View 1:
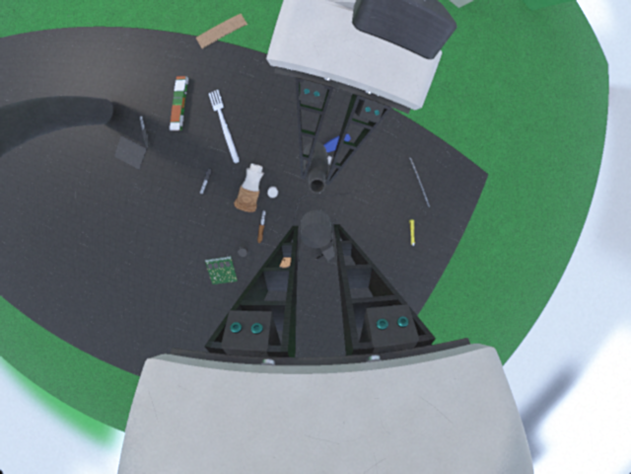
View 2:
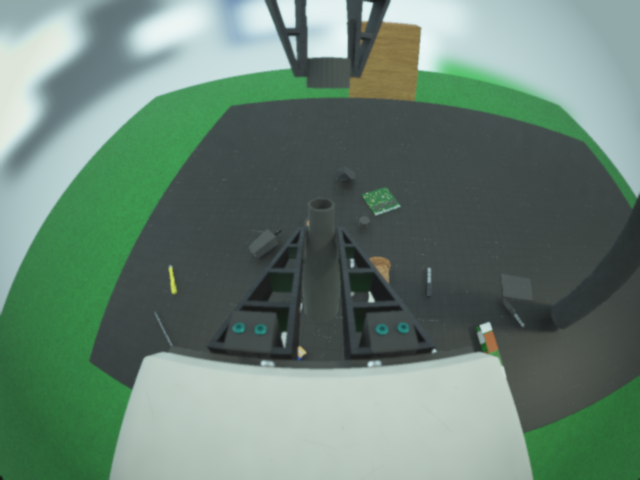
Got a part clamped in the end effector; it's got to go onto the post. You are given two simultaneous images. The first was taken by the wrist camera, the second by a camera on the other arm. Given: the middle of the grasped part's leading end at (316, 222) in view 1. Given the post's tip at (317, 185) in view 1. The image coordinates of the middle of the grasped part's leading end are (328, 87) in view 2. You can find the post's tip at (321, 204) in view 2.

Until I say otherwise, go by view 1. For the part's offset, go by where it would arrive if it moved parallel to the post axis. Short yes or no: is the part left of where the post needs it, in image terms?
Yes

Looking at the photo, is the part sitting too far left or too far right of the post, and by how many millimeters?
Too far left, 2.0 mm

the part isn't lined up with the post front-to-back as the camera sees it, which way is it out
forward, toward the camera

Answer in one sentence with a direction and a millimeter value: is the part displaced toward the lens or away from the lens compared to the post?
It is displaced 4.2 mm toward the lens.

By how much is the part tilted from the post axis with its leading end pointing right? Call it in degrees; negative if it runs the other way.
0.0
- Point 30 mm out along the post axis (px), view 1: (318, 202)
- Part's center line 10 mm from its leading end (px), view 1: (316, 232)
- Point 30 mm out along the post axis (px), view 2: (321, 152)
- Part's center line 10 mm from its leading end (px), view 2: (328, 66)
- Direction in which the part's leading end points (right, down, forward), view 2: [0.00, 0.81, 0.58]
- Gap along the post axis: 62.9 mm
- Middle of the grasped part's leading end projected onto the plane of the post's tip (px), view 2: (327, 207)
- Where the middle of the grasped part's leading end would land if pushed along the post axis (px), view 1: (314, 181)

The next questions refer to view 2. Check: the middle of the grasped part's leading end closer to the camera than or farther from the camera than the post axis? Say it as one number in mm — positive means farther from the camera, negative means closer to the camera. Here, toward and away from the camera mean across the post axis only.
-3.3

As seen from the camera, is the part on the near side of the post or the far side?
near
